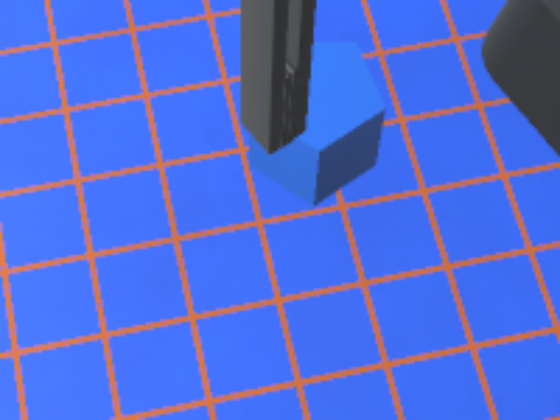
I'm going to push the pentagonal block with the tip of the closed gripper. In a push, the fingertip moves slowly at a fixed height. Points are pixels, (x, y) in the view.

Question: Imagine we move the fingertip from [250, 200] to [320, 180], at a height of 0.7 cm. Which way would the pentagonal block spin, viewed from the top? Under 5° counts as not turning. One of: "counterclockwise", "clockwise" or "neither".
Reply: counterclockwise
